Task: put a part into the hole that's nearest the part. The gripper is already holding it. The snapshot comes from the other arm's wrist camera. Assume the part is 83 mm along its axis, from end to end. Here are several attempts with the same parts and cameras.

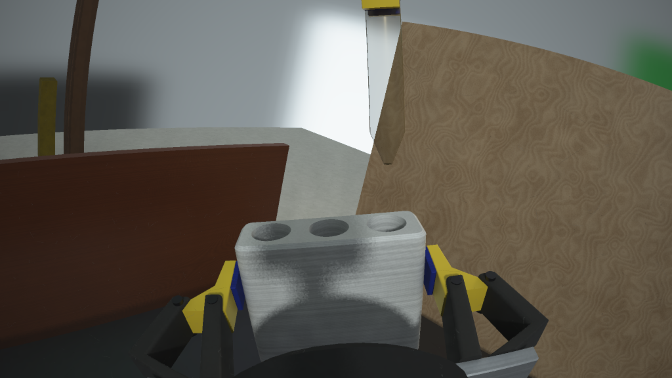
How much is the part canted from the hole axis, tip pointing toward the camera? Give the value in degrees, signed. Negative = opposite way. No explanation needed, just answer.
7.8
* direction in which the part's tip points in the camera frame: [0.04, 0.98, 0.21]
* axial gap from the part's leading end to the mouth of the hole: 0.0245 m

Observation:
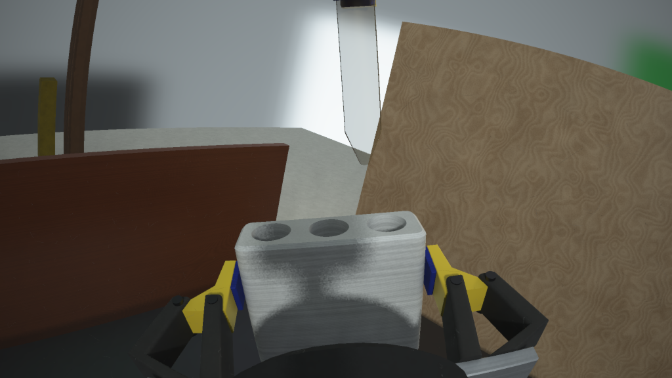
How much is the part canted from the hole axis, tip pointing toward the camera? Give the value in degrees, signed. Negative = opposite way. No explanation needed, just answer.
0.8
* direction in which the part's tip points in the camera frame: [0.07, 0.94, 0.32]
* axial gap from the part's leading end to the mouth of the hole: 0.0265 m

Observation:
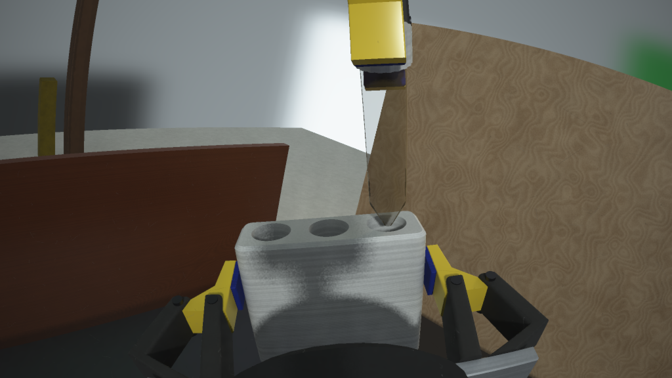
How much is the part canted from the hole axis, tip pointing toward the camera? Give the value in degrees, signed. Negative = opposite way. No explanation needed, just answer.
-20.6
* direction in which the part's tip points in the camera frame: [0.10, 0.76, 0.64]
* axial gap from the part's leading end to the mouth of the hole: 0.0008 m

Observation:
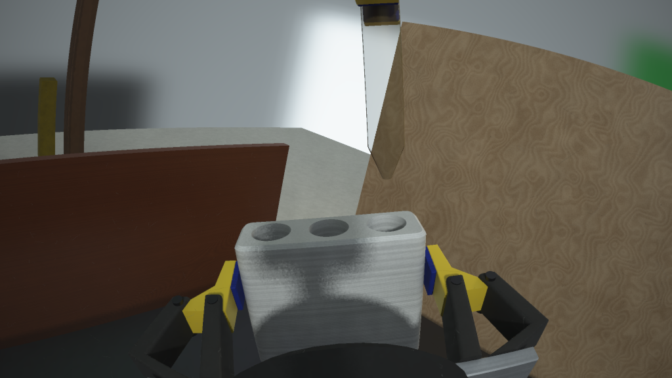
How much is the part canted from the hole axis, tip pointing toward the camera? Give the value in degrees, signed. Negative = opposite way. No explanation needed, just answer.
0.0
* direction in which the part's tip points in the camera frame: [0.06, 0.94, 0.34]
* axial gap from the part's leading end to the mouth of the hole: 0.0207 m

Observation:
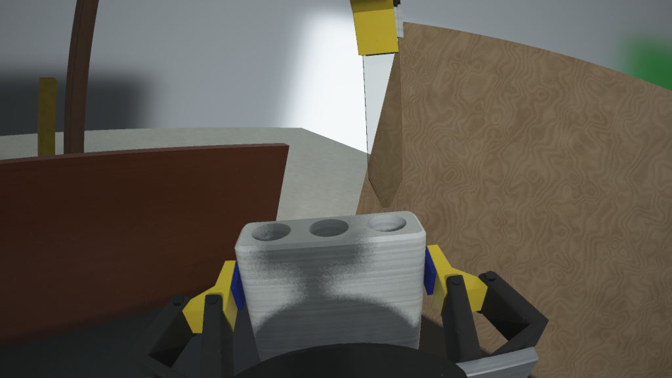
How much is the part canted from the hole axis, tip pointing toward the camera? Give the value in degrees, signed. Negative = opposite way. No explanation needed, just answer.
0.0
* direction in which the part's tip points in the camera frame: [0.06, 0.94, 0.34]
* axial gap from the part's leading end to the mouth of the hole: 0.0056 m

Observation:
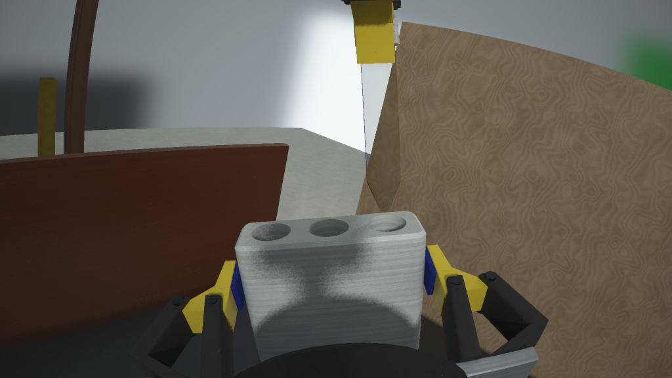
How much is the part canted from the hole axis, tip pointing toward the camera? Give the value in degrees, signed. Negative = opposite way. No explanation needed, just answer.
5.8
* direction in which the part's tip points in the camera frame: [0.06, 0.97, 0.24]
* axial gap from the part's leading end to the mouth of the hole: 0.0034 m

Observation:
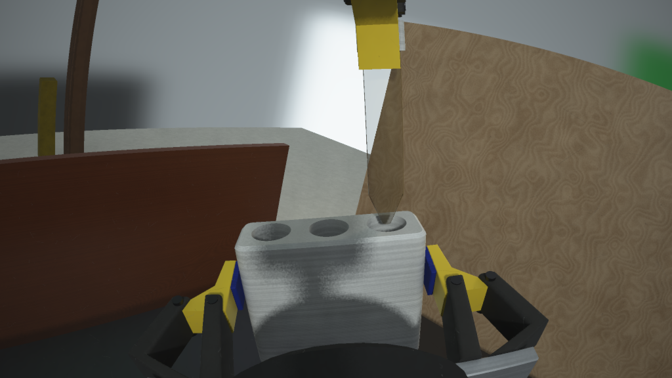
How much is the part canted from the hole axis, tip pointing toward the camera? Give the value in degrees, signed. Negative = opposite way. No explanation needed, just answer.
0.0
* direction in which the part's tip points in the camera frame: [0.06, 0.94, 0.34]
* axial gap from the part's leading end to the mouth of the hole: 0.0001 m

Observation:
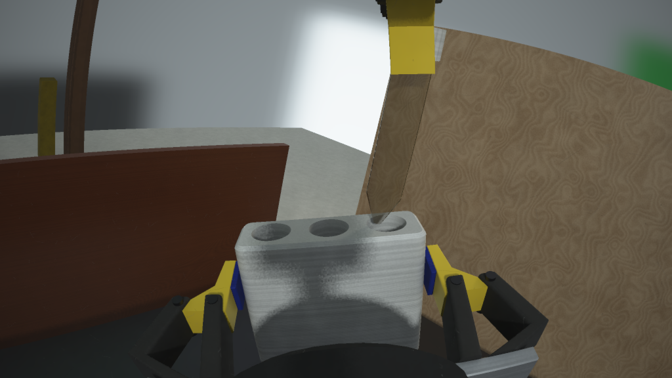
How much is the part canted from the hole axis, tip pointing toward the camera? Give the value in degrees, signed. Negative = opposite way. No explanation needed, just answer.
-6.7
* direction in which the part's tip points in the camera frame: [-0.15, 0.88, 0.46]
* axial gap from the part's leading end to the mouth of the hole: 0.0006 m
